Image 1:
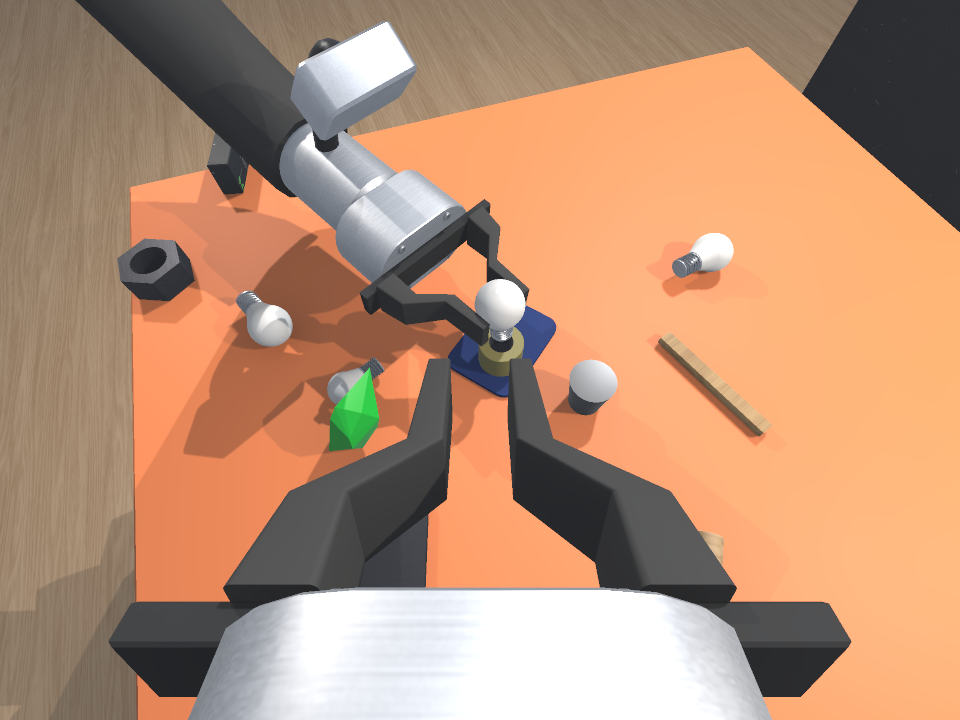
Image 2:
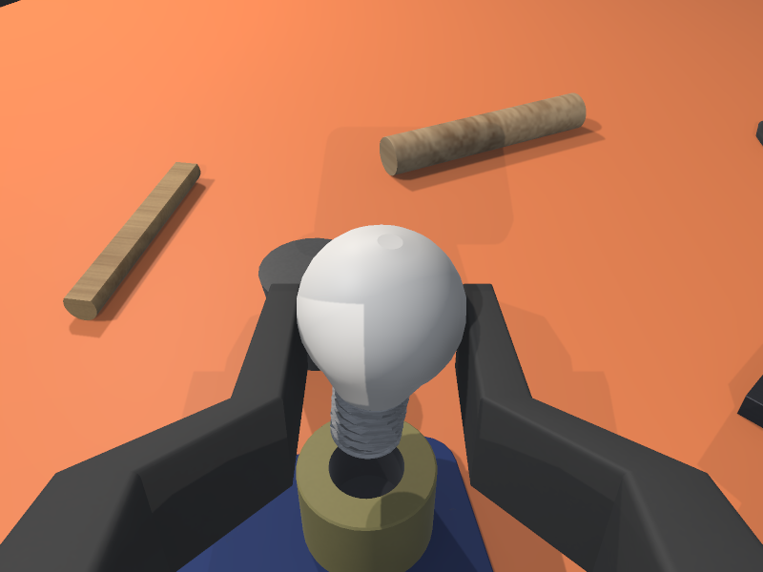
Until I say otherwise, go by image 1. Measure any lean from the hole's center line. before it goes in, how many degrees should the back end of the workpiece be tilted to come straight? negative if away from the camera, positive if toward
-4°
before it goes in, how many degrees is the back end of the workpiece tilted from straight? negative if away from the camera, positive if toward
+4°
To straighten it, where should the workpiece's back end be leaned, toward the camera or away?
It should be leaned away from the camera.
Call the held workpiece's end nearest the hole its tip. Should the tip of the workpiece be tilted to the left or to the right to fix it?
The tip should be tilted to the left.
